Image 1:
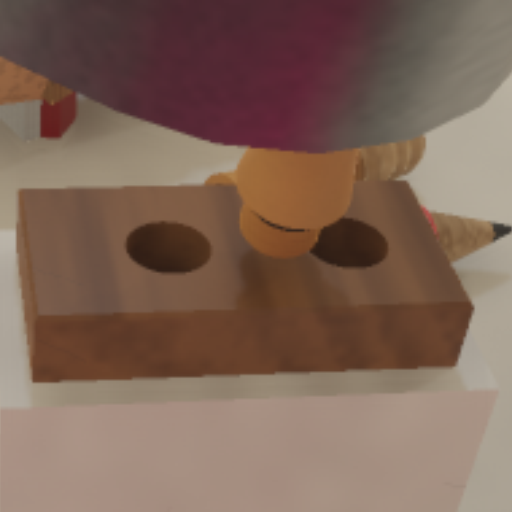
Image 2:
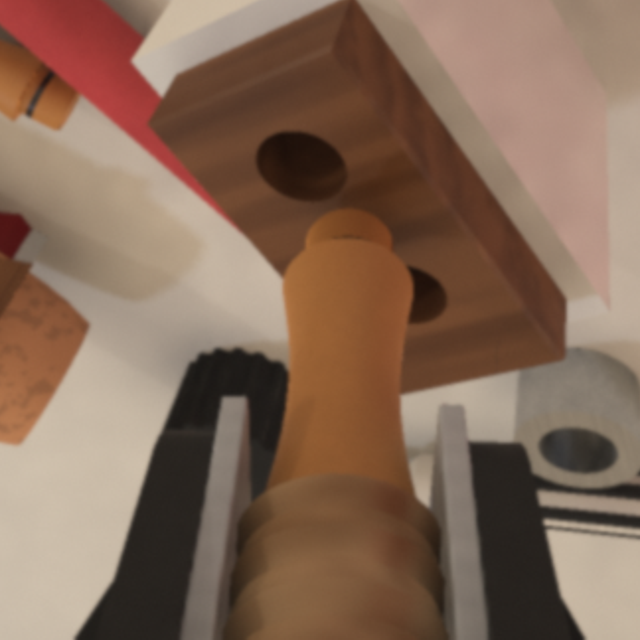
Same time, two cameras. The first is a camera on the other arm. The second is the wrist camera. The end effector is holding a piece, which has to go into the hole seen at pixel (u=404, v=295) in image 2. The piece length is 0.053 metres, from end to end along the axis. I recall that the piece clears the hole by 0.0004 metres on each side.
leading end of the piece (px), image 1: (277, 228)
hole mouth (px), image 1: (168, 247)
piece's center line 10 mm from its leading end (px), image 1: (298, 169)
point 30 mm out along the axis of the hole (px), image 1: (195, 13)
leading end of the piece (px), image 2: (349, 242)
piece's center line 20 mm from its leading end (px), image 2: (344, 385)
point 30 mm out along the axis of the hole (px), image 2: (351, 553)
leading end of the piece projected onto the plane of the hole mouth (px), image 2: (355, 220)
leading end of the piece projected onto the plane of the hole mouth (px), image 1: (273, 250)
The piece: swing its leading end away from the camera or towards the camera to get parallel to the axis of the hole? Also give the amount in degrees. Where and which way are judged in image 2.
11 deg towards
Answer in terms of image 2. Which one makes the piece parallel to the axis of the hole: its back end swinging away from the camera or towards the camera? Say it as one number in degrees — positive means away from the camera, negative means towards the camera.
11
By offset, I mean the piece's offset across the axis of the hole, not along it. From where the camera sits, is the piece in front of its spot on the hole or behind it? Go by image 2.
in front
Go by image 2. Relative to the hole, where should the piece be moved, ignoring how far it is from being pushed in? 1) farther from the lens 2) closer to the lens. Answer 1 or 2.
1
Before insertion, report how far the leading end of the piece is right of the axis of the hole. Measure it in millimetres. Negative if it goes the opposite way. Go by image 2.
-7.3
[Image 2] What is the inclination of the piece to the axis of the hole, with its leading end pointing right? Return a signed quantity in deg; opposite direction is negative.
-9
